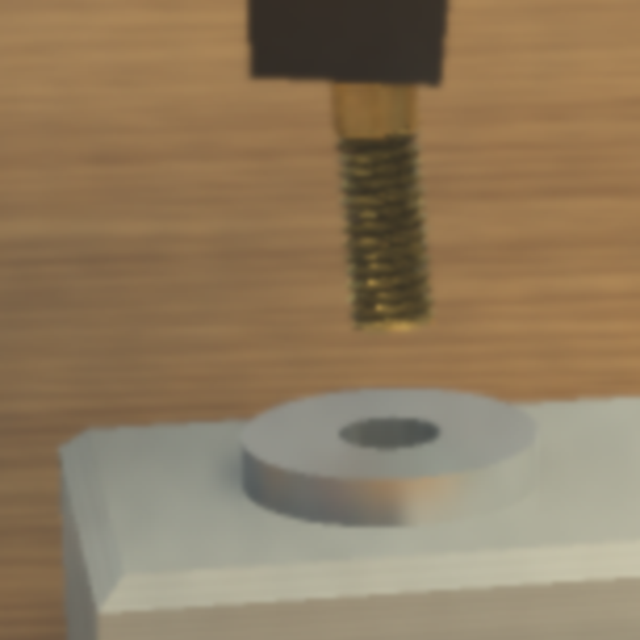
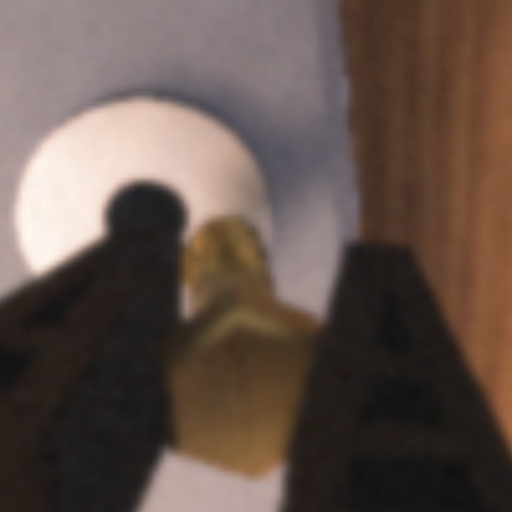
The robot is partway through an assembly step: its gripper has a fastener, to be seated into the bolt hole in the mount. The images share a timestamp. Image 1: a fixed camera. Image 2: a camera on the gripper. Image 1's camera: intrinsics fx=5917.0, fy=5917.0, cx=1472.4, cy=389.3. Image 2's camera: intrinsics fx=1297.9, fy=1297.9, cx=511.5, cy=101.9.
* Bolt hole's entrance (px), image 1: [390, 432]
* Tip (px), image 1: [392, 324]
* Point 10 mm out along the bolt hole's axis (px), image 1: [386, 290]
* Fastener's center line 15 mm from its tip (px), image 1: [374, 106]
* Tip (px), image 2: [225, 249]
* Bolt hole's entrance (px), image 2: [146, 219]
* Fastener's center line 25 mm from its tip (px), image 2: [245, 381]
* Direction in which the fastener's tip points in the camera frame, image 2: [-0.26, -0.20, 0.94]
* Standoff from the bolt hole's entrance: 5.6 mm
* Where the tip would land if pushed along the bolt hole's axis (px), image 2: [231, 224]
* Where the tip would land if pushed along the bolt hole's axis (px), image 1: [394, 402]

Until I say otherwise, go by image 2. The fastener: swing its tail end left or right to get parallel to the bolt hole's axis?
Left

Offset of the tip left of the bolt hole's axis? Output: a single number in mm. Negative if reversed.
-6.5

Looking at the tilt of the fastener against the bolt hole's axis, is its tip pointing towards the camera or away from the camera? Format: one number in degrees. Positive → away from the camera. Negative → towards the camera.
5

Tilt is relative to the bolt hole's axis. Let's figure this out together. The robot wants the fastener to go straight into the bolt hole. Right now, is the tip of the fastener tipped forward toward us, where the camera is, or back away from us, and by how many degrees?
Back away from us, 5 degrees.
